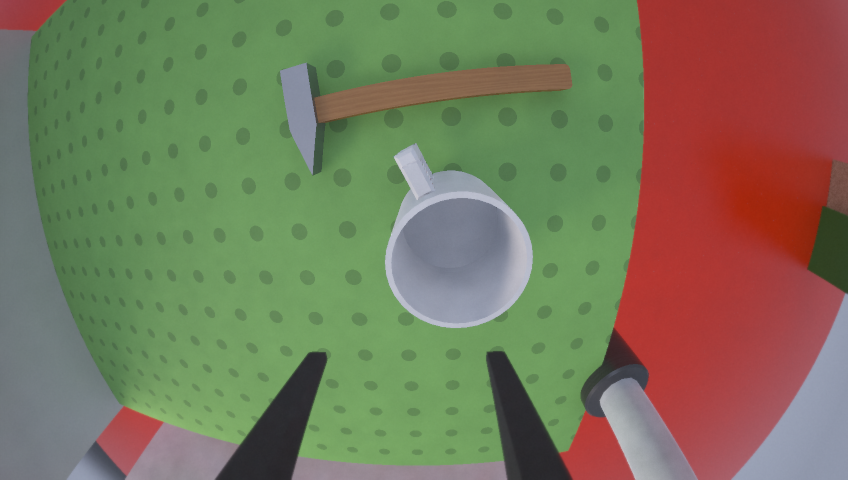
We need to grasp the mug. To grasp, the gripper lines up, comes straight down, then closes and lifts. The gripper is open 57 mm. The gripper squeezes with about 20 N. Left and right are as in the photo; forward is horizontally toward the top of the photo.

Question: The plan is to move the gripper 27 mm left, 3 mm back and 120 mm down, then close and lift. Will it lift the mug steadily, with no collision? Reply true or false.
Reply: true

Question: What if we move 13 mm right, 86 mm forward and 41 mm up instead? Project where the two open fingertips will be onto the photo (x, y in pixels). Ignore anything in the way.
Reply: (275, 70) and (636, 72)

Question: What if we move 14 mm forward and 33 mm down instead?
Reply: (342, 281) and (477, 279)

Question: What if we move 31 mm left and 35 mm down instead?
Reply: (285, 303) and (404, 304)

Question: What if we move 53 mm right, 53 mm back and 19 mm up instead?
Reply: (466, 478) and (593, 459)
